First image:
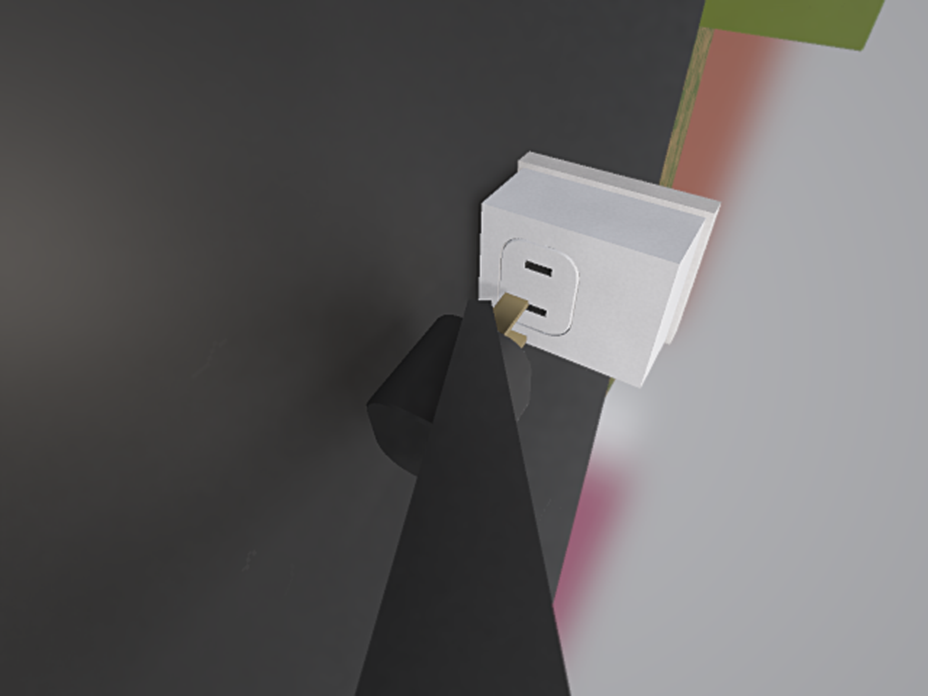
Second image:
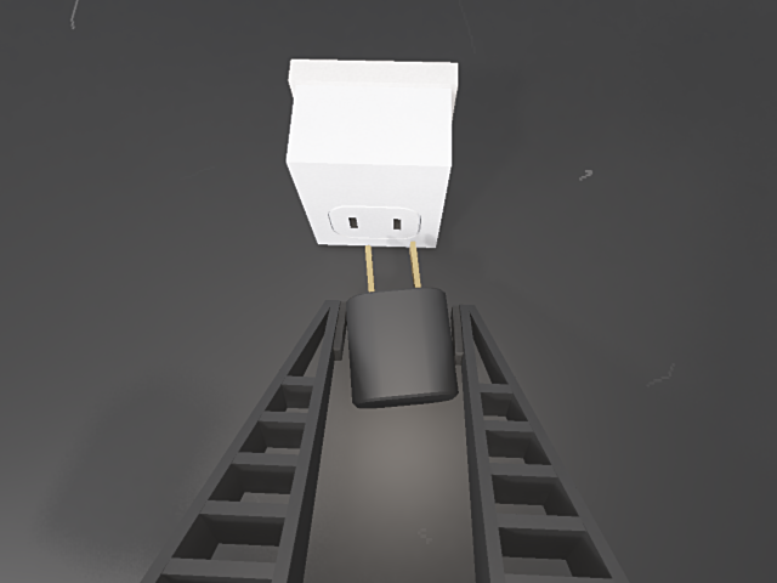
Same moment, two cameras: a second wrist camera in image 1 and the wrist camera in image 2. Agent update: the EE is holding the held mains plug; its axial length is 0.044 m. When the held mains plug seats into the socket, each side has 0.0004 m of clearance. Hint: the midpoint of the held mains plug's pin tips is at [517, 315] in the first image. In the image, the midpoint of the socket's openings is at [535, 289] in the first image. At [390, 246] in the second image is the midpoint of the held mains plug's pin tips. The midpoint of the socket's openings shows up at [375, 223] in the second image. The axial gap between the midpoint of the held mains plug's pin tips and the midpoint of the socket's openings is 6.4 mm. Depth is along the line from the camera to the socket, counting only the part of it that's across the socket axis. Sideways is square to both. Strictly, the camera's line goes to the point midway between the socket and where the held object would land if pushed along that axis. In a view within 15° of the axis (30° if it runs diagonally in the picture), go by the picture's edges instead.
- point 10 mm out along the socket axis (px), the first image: [517, 311]
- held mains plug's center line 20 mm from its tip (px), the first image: [476, 371]
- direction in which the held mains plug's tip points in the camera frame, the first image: [0.52, -0.67, 0.54]
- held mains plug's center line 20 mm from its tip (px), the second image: [396, 313]
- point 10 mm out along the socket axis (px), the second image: [373, 255]
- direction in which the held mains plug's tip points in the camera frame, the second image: [-0.09, -0.95, 0.31]
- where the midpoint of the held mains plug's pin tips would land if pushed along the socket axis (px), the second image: [391, 226]
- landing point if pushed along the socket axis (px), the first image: [528, 301]
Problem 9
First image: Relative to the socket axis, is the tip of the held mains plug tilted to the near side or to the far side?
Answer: near side
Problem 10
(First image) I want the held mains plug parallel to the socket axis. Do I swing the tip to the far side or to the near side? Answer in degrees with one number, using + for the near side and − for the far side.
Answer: -6.9
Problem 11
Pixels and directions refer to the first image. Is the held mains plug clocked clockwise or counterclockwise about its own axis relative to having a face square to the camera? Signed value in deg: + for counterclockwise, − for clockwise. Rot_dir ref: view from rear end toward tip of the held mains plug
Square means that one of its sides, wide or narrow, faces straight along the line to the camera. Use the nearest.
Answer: 23.3
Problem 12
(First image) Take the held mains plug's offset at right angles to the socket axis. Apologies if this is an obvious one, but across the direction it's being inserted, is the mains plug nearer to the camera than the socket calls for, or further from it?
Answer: further
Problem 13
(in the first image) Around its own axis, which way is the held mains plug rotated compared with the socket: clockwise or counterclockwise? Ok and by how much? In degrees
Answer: 0.0 degrees
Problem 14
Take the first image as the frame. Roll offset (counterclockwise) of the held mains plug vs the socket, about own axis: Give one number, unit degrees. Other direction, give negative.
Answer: 0.0
